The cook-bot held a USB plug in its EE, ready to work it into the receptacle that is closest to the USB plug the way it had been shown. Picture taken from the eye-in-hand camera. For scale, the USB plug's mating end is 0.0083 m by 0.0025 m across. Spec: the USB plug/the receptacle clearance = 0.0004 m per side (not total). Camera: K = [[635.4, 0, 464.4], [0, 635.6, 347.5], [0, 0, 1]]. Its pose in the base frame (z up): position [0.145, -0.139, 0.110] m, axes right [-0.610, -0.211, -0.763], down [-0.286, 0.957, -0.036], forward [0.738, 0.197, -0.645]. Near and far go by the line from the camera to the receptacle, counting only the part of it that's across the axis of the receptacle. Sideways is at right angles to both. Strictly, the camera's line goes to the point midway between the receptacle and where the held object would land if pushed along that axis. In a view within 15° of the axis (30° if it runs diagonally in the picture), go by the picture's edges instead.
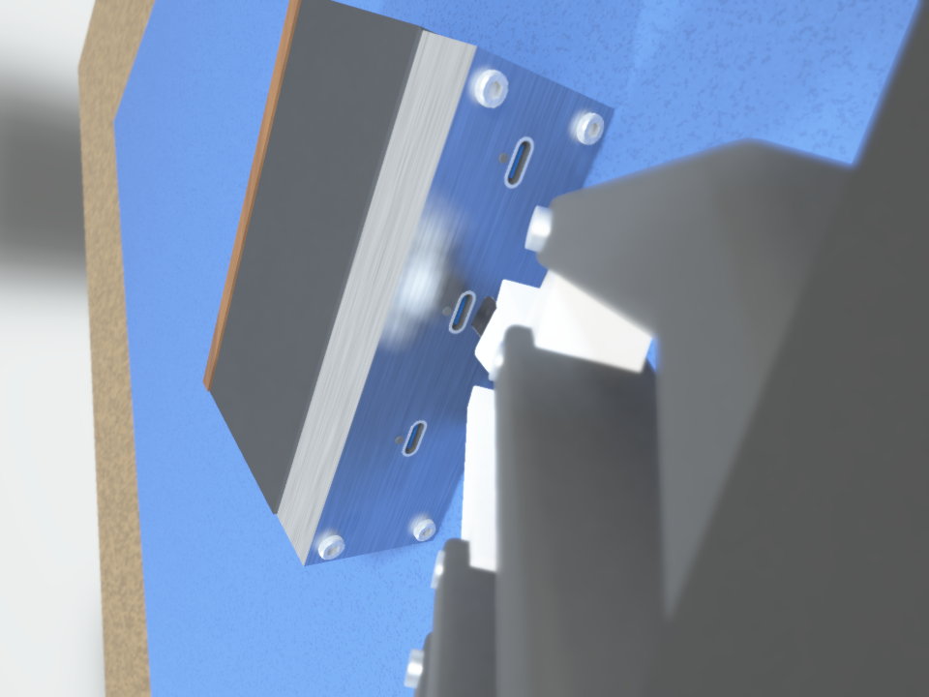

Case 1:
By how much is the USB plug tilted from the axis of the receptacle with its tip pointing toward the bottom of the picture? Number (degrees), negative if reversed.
-8

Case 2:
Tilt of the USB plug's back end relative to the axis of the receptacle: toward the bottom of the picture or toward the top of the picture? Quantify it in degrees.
8° down

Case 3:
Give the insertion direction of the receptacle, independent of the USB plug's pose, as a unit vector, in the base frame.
[0.98, -0.22, 0.00]

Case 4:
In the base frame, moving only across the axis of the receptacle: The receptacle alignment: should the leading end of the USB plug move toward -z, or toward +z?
+z

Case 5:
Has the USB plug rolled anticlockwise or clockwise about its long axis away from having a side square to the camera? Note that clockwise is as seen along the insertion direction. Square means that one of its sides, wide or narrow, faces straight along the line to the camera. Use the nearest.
anticlockwise

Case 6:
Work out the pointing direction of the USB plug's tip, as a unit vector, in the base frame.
[0.93, -0.36, -0.04]

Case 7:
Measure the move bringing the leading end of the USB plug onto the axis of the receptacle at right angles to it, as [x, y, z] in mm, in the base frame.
[0.5, 2.3, 1.6]

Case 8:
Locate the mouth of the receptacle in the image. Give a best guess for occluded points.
(462, 312)

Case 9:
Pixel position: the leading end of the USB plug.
(481, 311)

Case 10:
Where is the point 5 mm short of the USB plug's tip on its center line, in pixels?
(492, 324)

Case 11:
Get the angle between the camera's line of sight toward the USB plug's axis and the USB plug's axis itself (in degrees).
48

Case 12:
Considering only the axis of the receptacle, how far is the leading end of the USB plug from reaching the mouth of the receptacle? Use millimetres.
4 mm

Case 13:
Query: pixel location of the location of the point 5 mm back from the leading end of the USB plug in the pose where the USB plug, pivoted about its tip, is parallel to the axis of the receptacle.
(494, 322)

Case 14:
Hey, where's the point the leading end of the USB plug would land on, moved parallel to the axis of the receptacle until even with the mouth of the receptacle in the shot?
(471, 303)
